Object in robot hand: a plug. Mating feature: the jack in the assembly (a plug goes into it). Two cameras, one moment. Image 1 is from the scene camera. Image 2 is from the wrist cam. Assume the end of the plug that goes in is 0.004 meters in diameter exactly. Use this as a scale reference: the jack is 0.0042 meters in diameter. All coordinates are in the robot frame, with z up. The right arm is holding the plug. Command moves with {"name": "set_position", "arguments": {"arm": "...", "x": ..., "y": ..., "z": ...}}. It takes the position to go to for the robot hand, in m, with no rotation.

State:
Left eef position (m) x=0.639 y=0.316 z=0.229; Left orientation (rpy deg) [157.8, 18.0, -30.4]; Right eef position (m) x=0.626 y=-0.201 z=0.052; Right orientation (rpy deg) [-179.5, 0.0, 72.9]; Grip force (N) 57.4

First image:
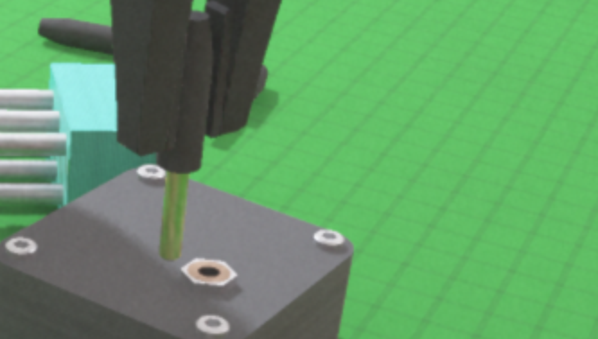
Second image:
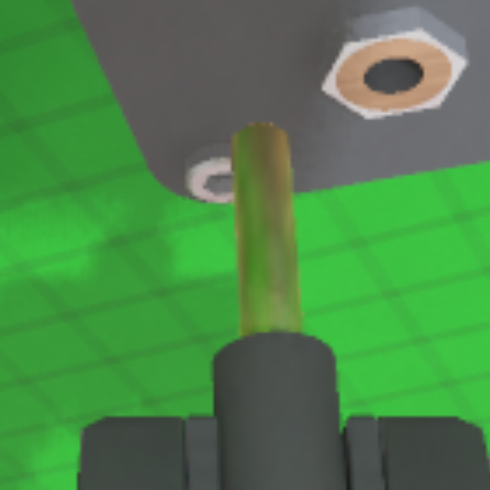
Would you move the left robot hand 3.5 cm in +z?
{"name": "set_position", "arguments": {"arm": "left", "x": 0.639, "y": 0.316, "z": 0.264}}
